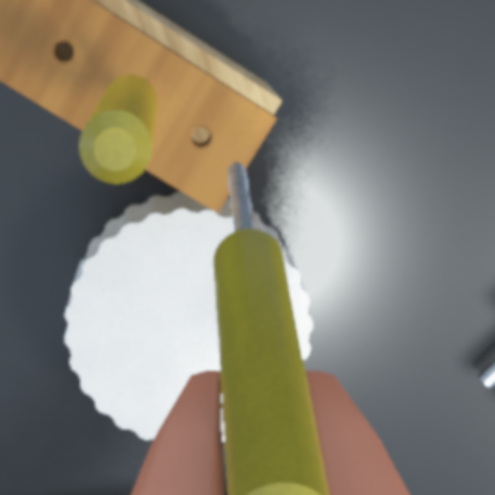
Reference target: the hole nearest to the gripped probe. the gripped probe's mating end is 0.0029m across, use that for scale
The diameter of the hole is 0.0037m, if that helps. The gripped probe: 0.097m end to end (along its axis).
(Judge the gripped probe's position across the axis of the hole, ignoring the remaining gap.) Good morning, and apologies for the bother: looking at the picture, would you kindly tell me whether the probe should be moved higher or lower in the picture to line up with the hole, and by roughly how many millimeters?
Lower, by 1 mm
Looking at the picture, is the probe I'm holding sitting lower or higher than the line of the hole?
higher
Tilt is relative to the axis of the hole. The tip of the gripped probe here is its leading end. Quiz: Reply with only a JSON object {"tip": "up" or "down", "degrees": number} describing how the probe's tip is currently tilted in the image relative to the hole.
{"tip": "up", "degrees": 11}
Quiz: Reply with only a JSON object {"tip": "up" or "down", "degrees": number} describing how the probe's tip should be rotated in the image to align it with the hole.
{"tip": "down", "degrees": 11}
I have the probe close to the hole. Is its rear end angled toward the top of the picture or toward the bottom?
Bottom
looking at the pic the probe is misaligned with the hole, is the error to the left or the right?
to the right
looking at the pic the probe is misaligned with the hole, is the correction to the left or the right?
to the left
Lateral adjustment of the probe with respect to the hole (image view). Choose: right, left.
Left
